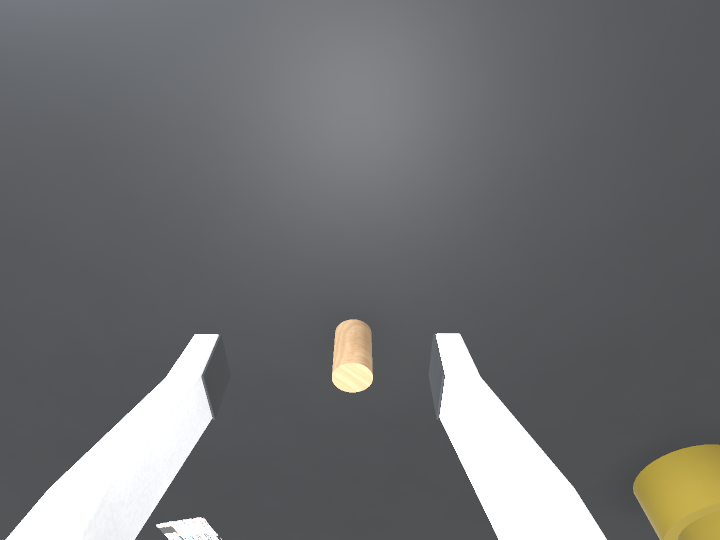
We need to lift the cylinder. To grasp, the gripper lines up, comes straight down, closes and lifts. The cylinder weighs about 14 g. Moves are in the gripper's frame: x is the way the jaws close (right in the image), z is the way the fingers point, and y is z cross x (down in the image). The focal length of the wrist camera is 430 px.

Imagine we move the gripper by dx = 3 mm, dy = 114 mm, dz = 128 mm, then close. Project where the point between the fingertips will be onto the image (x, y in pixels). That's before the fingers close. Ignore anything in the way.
[351, 349]

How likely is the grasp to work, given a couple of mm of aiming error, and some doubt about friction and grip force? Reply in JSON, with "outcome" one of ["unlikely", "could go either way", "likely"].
{"outcome": "likely"}

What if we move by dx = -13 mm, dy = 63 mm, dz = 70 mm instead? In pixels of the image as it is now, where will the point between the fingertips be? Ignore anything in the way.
[317, 351]

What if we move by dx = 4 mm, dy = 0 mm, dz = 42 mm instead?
[344, 280]
